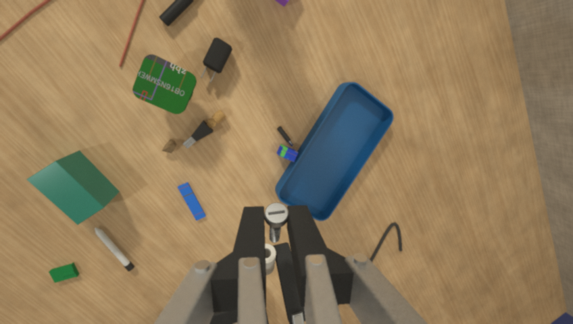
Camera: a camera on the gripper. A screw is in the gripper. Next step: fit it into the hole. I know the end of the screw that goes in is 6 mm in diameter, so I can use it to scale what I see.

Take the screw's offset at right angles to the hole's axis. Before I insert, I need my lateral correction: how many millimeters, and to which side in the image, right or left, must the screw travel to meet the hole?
4.4 mm, left
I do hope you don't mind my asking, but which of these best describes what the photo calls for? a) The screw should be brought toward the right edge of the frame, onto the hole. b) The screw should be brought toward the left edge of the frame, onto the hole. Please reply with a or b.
b
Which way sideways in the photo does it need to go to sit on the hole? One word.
left
